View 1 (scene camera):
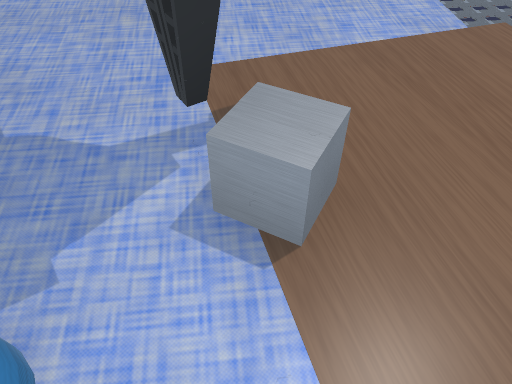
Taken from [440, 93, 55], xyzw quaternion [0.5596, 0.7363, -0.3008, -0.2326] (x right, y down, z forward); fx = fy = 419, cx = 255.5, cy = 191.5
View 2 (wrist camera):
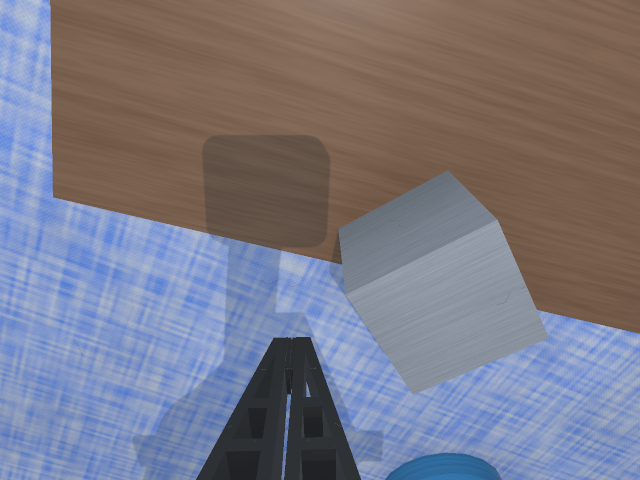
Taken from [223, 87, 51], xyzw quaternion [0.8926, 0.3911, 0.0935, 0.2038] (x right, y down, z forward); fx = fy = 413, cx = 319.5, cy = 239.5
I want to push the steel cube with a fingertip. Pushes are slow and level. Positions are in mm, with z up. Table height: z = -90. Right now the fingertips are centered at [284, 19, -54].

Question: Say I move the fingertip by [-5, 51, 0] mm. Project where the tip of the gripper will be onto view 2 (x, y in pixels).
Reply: [407, 245]

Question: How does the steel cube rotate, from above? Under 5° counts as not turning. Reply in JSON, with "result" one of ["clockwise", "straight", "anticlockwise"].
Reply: {"result": "clockwise"}

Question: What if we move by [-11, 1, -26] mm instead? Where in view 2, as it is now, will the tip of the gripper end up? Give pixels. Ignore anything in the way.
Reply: [277, 283]

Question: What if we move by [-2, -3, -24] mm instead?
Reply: [287, 307]

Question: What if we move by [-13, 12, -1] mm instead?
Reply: [290, 302]
